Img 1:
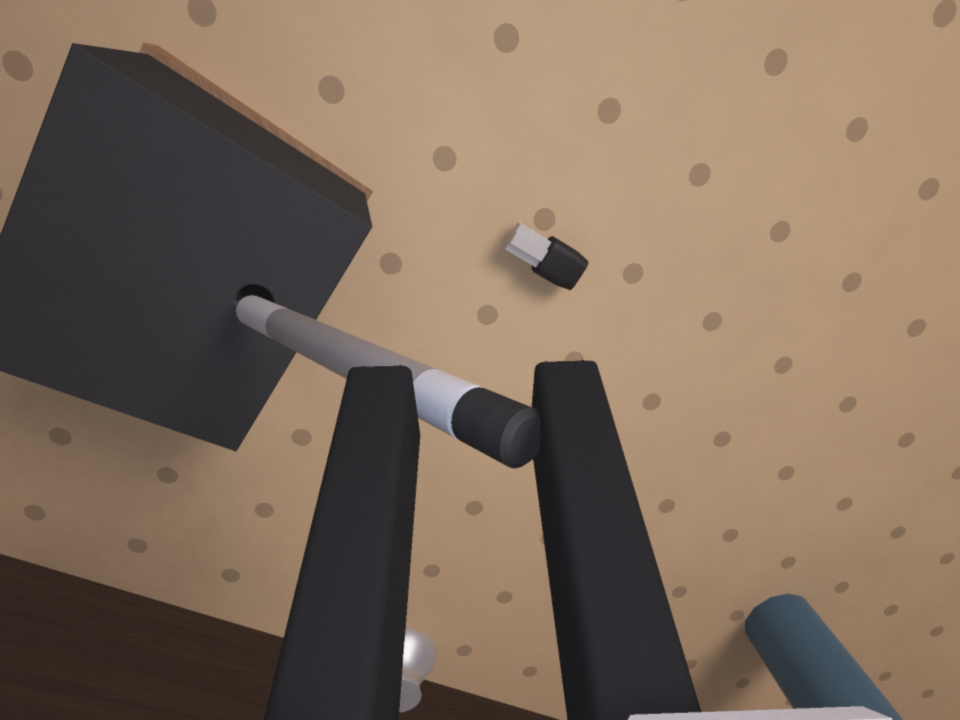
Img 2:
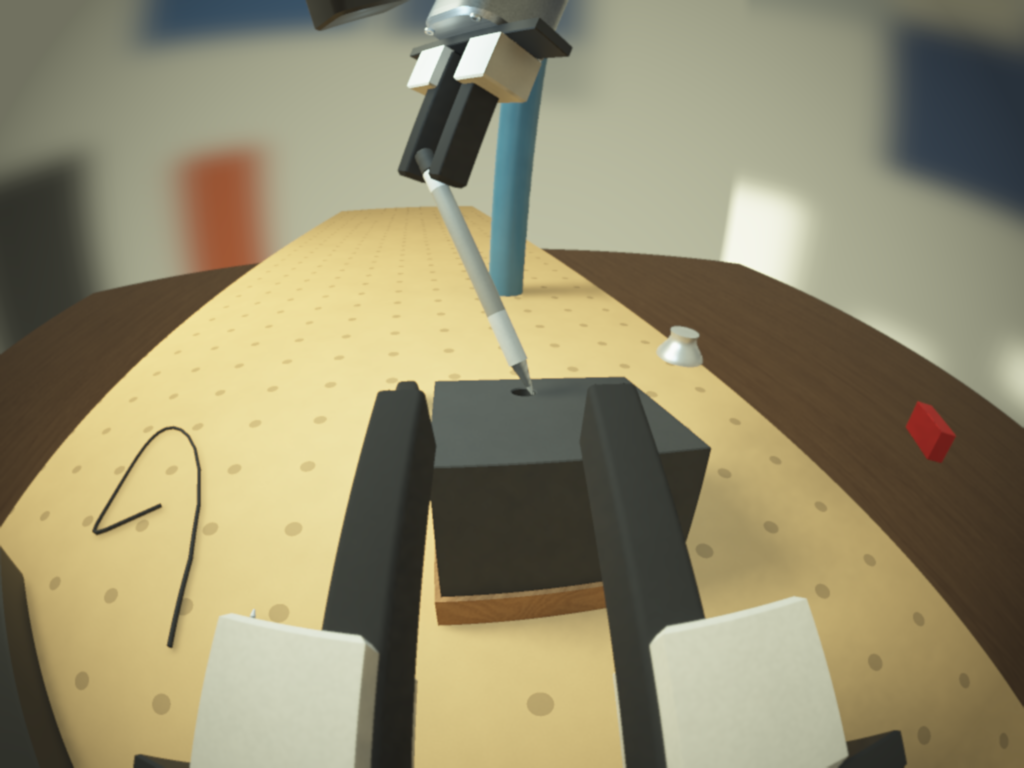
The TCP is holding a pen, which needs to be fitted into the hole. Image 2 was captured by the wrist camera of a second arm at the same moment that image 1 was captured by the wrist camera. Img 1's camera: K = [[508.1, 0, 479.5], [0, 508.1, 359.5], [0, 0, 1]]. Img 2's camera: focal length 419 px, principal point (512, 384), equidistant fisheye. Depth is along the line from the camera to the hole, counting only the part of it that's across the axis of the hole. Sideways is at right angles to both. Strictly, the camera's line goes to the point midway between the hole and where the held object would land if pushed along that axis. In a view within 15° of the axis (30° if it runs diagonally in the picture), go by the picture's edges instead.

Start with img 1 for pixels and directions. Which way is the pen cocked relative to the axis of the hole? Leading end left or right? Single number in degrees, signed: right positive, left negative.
-19
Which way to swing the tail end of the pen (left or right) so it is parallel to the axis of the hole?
left
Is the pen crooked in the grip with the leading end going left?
yes
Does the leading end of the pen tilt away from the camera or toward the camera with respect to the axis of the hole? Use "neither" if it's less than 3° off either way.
away
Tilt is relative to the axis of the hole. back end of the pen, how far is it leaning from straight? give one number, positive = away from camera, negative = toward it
-23°
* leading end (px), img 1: (235, 302)
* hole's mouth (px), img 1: (254, 301)
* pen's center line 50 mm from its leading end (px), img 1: (305, 335)
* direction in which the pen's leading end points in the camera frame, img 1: [-0.66, -0.23, 0.71]
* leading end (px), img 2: (532, 394)
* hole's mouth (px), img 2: (523, 391)
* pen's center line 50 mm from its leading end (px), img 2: (483, 285)
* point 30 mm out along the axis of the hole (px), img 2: (526, 322)
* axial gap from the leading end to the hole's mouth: 0.4 mm
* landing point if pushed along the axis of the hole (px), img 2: (532, 395)
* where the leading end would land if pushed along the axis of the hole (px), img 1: (235, 302)
